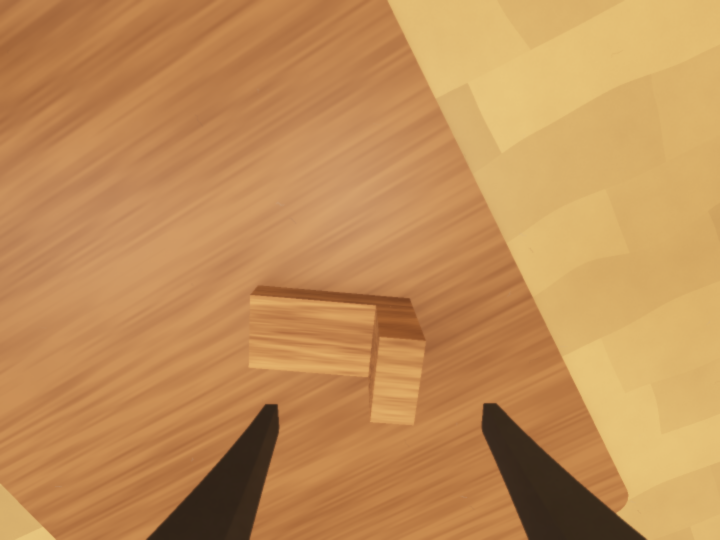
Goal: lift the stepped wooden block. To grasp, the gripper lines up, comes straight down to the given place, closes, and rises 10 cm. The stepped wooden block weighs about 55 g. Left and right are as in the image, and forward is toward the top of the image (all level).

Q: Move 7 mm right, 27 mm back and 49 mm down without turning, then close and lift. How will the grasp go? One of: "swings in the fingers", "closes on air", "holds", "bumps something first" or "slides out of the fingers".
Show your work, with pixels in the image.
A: Open fingertips: (314, 402) and (462, 401)
Their height above the table: 34 mm
Way in: clear.
The fingers overlap it by 22 mm from their tips.
Width at the pads: 19 mm
Once gripped, the pads press on it head-on.
Weight: about 55 g
Center of mass: (350, 341), 30 mm horizontally from the middle of where it's gripped
The pads can hold that.
Answer: holds

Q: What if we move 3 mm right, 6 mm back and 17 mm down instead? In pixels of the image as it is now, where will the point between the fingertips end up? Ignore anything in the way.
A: (385, 404)

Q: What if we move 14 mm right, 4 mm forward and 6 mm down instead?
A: (416, 396)

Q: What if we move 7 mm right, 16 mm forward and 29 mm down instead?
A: (393, 341)

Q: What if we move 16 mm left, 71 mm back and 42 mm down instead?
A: (344, 485)

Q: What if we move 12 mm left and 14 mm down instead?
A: (349, 395)

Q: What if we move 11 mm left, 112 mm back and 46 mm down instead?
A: (352, 539)

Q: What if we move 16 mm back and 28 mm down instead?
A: (376, 407)

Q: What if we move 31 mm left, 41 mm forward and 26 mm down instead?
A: (301, 288)
